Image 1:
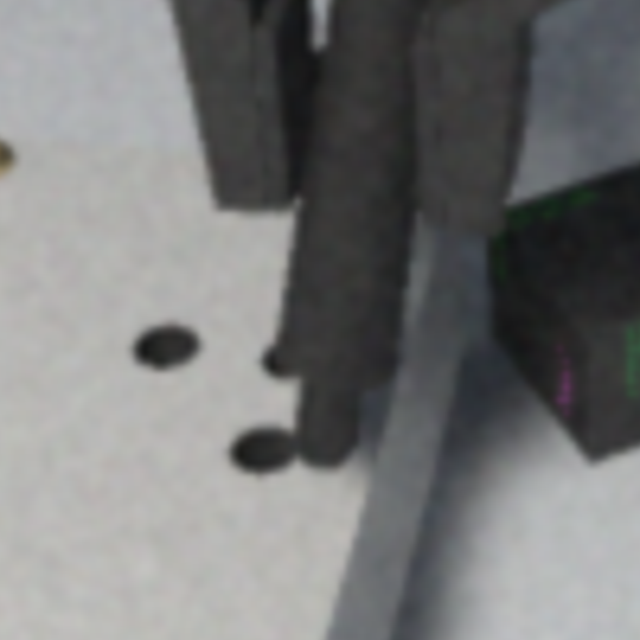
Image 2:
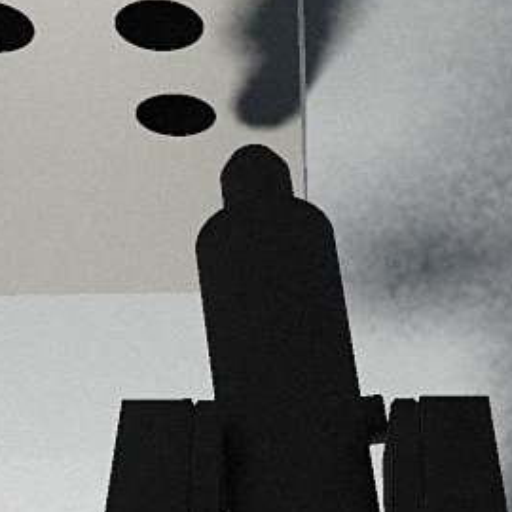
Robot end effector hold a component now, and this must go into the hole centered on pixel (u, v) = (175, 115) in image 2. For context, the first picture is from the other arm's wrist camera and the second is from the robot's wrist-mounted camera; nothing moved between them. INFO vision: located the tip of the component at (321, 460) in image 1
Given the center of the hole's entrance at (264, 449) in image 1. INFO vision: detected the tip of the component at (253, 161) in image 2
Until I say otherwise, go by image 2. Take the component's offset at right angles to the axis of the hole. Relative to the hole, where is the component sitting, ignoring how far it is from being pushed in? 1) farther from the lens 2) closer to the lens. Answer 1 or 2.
1
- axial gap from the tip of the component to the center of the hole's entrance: 0.0028 m
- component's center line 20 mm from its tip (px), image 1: (348, 270)
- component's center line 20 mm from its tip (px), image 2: (278, 330)
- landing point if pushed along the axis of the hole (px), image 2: (253, 135)
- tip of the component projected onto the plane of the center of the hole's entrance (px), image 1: (323, 481)
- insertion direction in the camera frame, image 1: [0.02, 0.79, 0.61]
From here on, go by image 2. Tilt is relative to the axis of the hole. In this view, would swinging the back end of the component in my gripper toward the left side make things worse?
No
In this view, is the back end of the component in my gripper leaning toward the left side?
No
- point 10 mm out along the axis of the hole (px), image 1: (256, 373)
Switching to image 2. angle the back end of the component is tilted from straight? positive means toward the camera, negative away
+18°
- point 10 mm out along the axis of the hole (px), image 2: (171, 215)
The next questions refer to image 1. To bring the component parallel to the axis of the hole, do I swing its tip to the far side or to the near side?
far side
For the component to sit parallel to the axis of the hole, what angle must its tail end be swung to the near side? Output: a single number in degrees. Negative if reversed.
14
